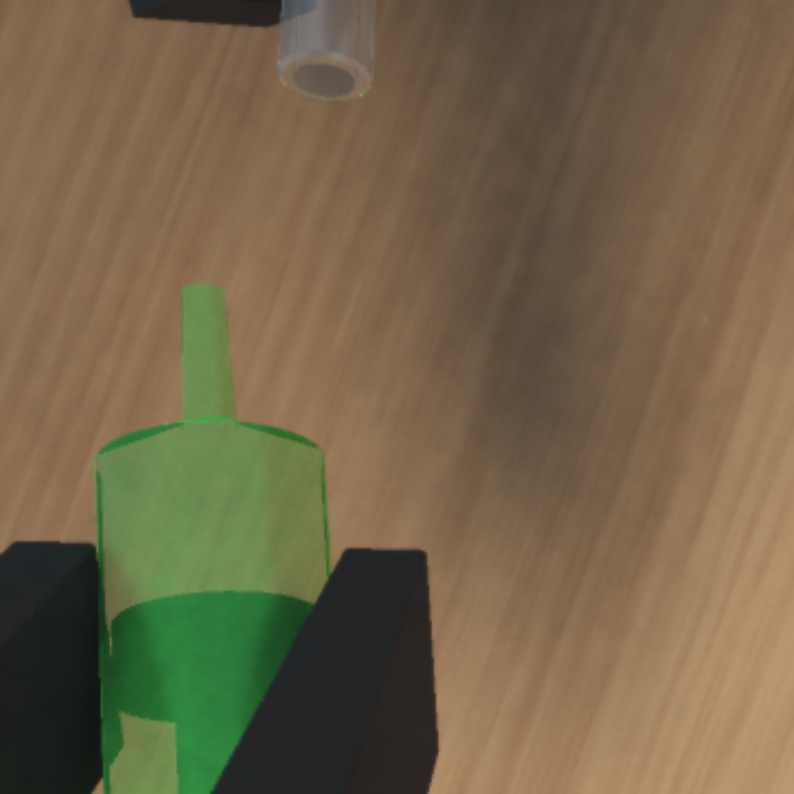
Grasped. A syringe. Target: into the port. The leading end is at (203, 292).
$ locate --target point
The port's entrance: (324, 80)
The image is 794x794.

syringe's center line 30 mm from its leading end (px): (220, 655)
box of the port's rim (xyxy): [292, 63, 355, 96]
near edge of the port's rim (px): (326, 63)
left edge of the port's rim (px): (292, 75)
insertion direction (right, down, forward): [-0.01, -0.96, 0.28]
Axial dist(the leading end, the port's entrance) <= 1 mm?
no
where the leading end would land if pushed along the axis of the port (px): (221, 70)
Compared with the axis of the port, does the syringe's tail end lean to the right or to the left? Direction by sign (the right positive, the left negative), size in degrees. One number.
6
